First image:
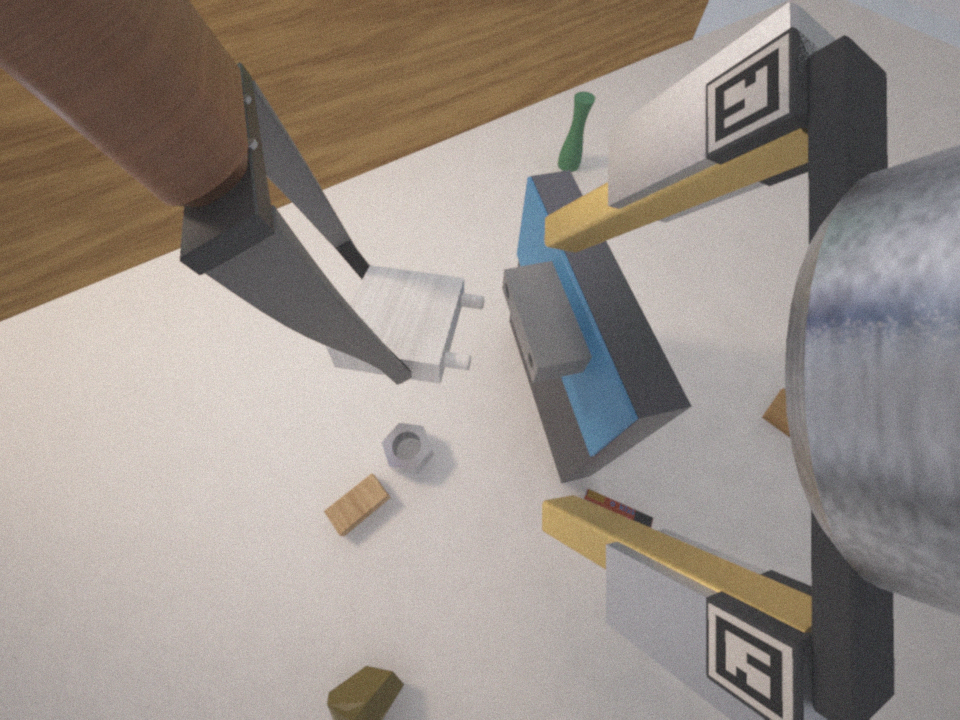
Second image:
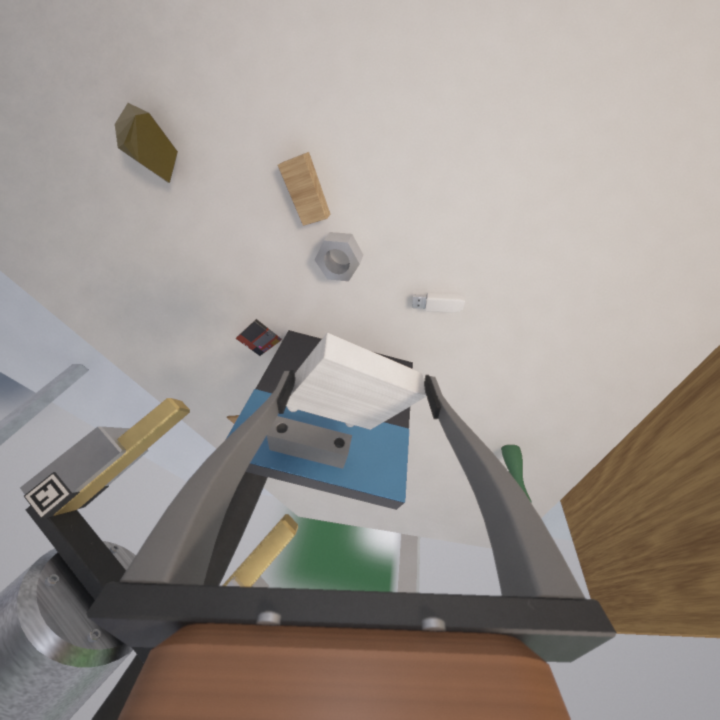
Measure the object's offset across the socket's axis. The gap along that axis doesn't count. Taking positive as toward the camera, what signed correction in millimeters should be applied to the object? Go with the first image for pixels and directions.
+9 mm

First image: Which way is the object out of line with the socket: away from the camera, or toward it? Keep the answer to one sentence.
It is out of line away from the camera.

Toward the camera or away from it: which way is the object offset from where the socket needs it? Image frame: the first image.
Away

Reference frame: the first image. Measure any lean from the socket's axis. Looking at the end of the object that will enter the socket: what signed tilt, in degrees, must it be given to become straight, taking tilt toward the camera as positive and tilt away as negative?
-13°

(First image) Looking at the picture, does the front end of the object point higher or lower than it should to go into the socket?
lower
